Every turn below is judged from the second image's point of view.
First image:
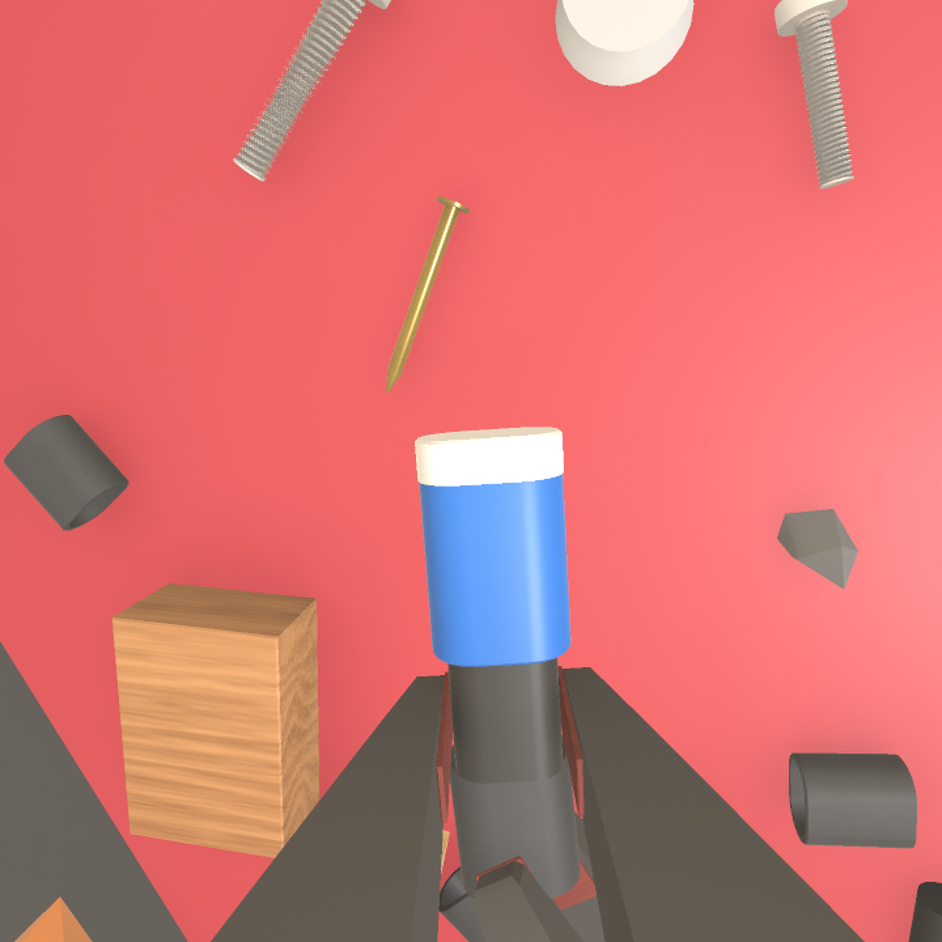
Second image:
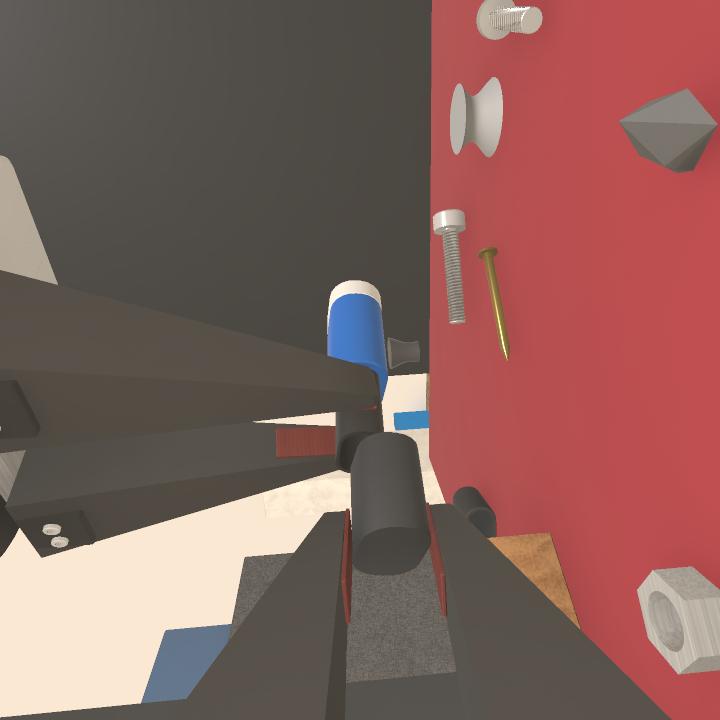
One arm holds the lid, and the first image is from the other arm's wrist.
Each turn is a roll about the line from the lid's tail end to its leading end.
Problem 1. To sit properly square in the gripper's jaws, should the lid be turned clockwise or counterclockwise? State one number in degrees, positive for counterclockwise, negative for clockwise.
+16
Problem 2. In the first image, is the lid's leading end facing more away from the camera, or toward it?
Toward
